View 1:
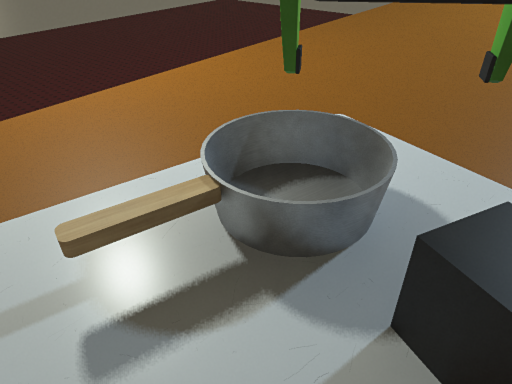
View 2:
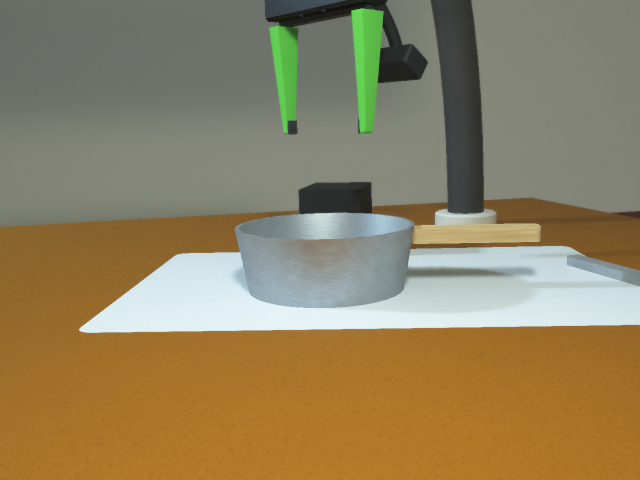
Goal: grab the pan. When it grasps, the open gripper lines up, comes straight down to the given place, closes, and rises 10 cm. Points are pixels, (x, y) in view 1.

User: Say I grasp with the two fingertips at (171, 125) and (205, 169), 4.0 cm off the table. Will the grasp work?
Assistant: No.
